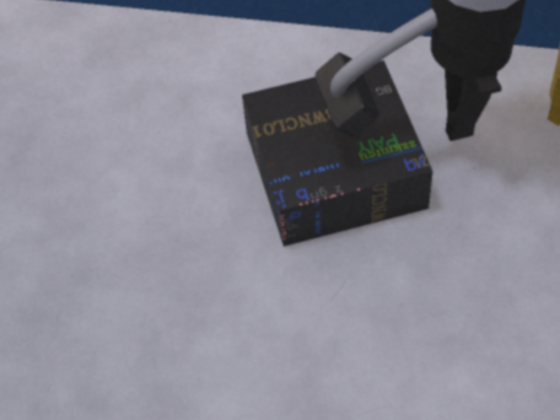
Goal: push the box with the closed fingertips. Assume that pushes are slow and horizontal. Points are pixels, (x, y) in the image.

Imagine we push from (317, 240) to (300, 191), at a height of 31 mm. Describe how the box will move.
It slides, and turns clockwise by about 15° (seen from above).
